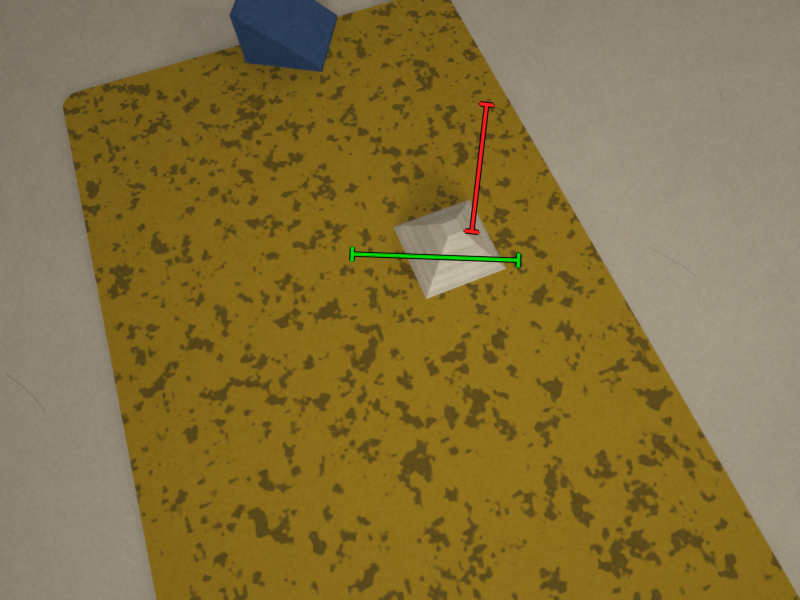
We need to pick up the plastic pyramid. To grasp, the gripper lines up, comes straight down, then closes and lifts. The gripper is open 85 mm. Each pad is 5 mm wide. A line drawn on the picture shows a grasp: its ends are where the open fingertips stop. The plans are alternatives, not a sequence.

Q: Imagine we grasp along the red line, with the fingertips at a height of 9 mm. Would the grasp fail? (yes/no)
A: yes

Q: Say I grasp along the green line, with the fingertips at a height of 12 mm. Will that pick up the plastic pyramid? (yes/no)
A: no
